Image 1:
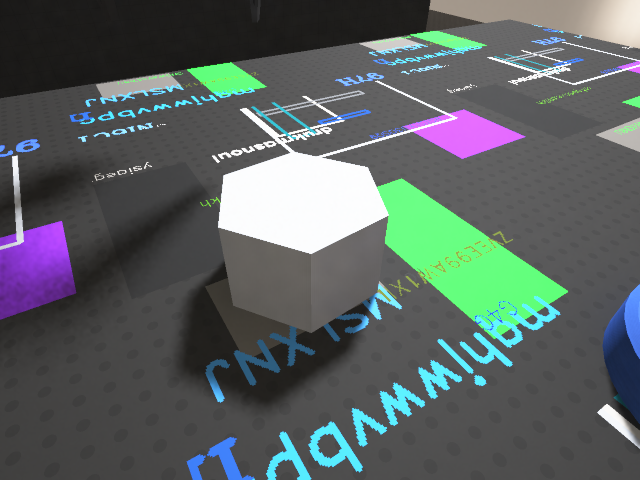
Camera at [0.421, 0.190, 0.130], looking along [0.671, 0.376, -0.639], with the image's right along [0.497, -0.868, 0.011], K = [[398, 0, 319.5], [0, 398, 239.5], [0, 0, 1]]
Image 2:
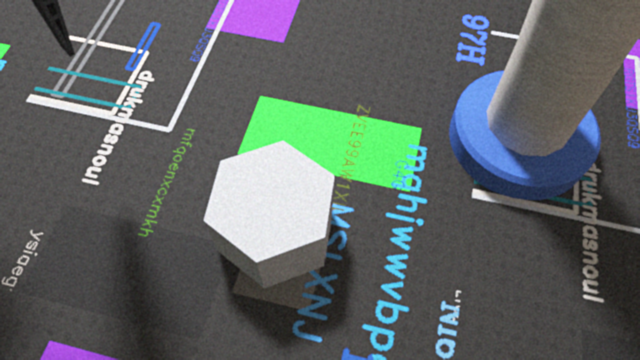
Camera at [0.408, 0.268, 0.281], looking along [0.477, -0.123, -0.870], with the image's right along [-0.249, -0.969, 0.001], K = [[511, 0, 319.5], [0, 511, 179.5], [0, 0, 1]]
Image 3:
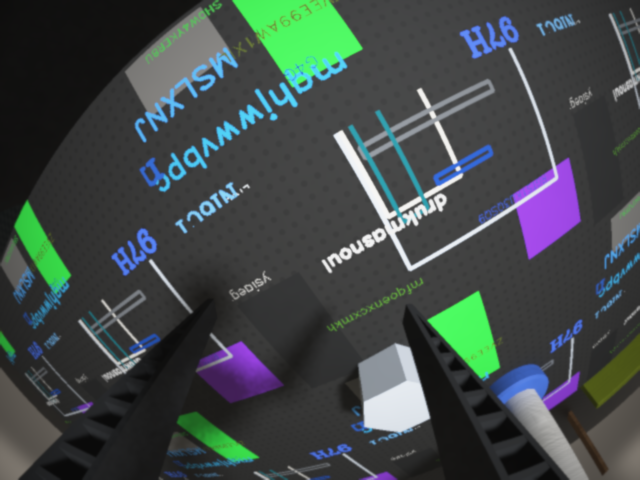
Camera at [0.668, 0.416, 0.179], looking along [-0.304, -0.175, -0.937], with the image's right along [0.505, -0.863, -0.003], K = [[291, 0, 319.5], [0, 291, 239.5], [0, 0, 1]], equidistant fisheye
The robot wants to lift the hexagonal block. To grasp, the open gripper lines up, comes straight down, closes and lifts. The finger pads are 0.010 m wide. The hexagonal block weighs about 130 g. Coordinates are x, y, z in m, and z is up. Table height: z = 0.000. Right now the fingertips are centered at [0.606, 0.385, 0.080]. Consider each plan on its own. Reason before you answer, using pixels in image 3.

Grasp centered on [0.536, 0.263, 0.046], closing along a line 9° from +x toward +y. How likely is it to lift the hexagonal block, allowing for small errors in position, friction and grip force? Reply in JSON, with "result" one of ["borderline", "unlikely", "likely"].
Open fingertips: [380, 436] and [433, 378]
Their height above the table: 0.046 m
Way in: clear.
Between the pads: nothing. They close 0.003 m short of it.
Answer: {"result": "unlikely"}

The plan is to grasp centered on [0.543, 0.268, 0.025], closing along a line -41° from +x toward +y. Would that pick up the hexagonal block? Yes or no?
Open fingertips: [353, 398] and [448, 370]
Their height above the table: 0.025 m
Way in: clear.
The fingers overlap it by 0.017 m from their tips.
Width at the pads: 0.064 m
Once gripped, the pads press on it about 5° from head-on.
Weight: about 130 g
Center of mass: [398, 390], 0.010 m horizontally from the middle of where it's gripped
The pads can hold that.
Answer: Yes

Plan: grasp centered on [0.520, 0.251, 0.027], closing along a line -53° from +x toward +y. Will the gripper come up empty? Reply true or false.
Open fingertips: [352, 413] and [441, 398]
Their height above the table: 0.027 m
Way in: clear.
The fingers overlap it by 0.016 m from their tips.
Width at the pads: 0.062 m
Once gripped, the pads press on it head-on.
Weight: about 130 g
Center of mass: [398, 390], 0.018 m horizontally from the middle of where it's gripped
The pads can hold that.
Answer: false

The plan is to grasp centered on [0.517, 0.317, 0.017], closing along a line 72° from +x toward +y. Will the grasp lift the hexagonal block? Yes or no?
Open fingertips: [296, 353] and [361, 401]
Their height above the table: 0.017 m
Way in: a finger hits the hexagonal block at [371, 422].
Answer: No

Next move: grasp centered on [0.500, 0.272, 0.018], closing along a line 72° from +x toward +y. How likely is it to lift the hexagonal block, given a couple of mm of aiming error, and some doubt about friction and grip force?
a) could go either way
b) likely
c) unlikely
Open fingertips: [336, 387] and [388, 422]
Their height above the table: 0.018 m
Way in: clear.
The fingers overlap it by 0.024 m from their tips.
They meet a corner or a slope.
That's too steep for friction to hold.
Answer: c

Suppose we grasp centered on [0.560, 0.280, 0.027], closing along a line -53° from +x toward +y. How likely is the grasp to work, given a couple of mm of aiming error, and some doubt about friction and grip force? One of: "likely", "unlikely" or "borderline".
Open fingertips: [351, 378] and [452, 361]
Their height above the table: 0.027 m
Way in: clear.
The fingers overlap it by 0.015 m from their tips.
They meet a corner or a slope.
That's too steep for friction to hold.
Answer: unlikely

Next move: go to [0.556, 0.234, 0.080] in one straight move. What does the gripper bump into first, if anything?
Path of the gripper's tip: [309, 313] to [459, 438]
Height above the table: 0.080 m to 0.080 m
Nothing is in the way.
Answer: Nothing

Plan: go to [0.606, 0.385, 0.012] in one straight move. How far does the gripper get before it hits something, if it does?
Path of the gripper's tip: [309, 313] to [313, 249]
Height above the table: 0.080 m to 0.012 m
Nothing is in the way.
Answer: All the way
